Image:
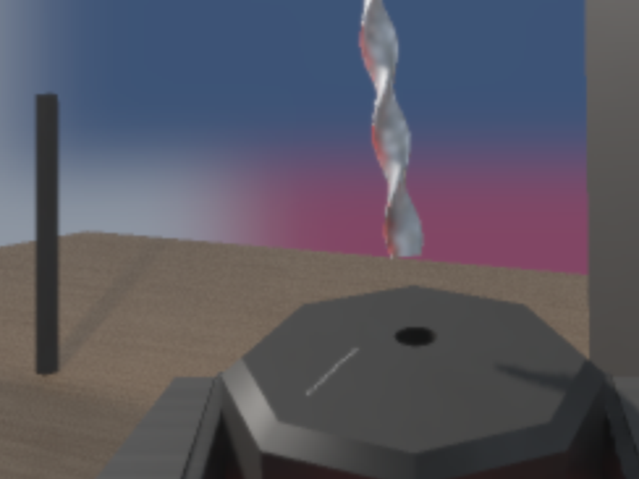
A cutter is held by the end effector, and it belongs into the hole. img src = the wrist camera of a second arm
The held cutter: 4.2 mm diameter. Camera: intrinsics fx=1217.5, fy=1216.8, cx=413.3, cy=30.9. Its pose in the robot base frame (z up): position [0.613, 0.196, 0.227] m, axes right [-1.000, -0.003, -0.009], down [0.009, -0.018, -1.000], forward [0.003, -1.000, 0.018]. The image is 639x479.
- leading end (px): [406, 255]
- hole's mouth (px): [415, 336]
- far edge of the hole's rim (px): [415, 326]
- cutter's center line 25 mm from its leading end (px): [377, 30]
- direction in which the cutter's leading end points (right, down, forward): [0.13, 0.98, -0.12]
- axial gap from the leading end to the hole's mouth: 9.6 mm
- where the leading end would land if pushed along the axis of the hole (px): [406, 337]
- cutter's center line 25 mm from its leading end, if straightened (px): [405, 32]
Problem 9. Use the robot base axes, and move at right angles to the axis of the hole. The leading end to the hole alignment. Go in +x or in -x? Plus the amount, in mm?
-x, 1.1 mm
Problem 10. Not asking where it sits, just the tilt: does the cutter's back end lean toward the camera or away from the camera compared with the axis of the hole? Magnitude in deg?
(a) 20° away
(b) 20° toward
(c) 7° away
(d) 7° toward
a
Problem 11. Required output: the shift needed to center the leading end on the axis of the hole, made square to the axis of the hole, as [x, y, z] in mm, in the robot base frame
[-1.1, -0.2, 0.0]
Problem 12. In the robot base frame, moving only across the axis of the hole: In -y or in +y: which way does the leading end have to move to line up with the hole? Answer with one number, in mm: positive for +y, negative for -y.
-0.2
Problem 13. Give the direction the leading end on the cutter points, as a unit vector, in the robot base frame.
[-0.12, 0.10, -0.99]
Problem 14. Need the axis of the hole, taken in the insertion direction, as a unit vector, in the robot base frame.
[0.01, -0.23, -0.97]
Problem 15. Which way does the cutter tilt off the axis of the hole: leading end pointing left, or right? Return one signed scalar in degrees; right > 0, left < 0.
+7
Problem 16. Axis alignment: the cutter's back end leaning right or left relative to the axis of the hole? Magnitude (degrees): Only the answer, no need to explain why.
left, 7°
